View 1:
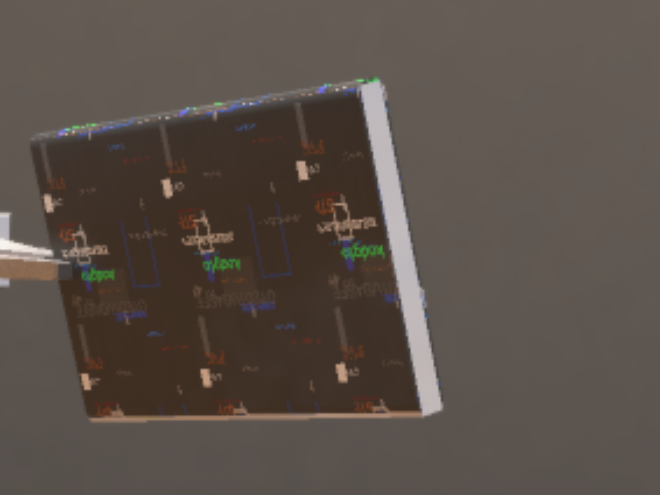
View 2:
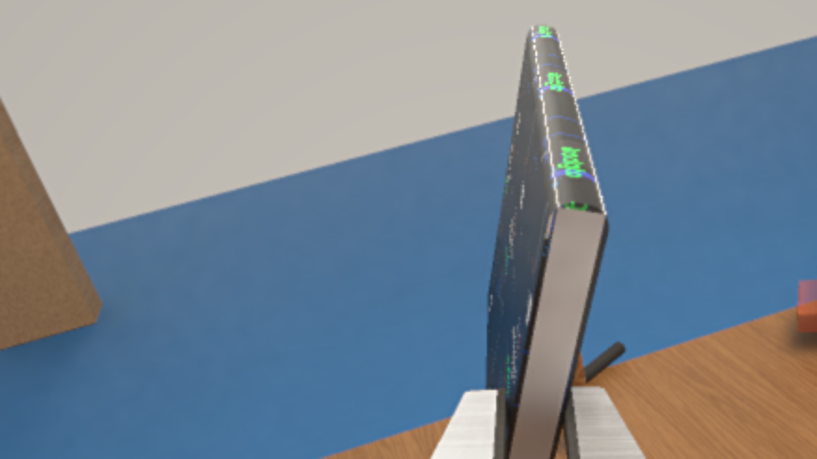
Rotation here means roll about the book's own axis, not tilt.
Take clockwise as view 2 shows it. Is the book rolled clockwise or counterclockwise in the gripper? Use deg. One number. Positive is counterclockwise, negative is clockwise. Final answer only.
-11

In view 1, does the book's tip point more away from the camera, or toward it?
Toward

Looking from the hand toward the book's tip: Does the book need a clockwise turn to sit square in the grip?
No

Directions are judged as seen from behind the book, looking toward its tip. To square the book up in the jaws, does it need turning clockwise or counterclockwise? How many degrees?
11° counterclockwise

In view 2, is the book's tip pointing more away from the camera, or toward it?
Away

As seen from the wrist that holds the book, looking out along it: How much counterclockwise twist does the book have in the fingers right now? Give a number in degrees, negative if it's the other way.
-11
